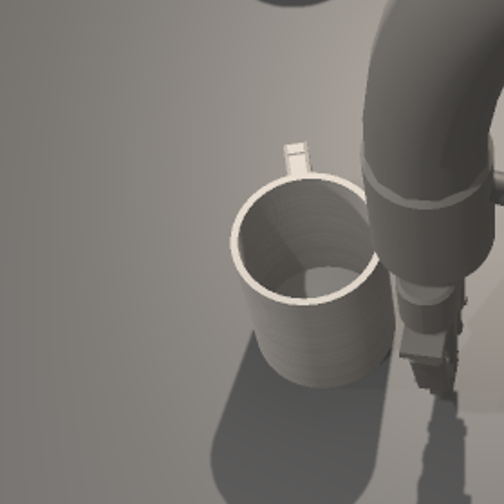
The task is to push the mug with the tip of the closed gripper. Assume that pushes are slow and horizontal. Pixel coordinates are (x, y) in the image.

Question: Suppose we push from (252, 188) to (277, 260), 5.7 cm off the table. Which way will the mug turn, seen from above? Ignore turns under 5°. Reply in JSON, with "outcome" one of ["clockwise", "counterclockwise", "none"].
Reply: {"outcome": "counterclockwise"}
